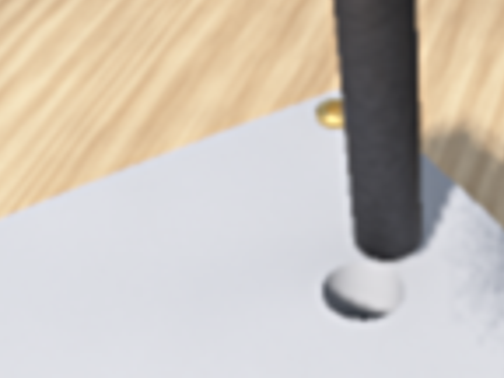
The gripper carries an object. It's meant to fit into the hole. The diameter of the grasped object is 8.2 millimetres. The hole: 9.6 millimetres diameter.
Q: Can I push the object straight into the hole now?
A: Not yet. Swing the object's top 3 degrees to the right and 7 degrees away from the viewer, pivoting on its tip. Move the object 2.8 mm to the left and 6.2 mm toward the viewer. Then push it straight in.
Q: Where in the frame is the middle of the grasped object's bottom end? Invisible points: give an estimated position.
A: (388, 240)
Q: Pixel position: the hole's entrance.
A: (363, 290)
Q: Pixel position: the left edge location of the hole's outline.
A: (321, 290)
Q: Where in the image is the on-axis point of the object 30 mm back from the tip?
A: (377, 40)
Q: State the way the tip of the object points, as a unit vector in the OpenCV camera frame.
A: [0.11, 0.57, 0.81]
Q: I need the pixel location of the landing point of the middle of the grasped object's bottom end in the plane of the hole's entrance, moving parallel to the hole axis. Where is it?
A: (387, 253)
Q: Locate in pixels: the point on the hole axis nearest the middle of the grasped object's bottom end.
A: (363, 277)
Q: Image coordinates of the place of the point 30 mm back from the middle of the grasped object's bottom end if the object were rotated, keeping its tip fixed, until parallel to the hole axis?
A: (391, 19)
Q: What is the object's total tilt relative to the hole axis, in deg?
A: 7 degrees
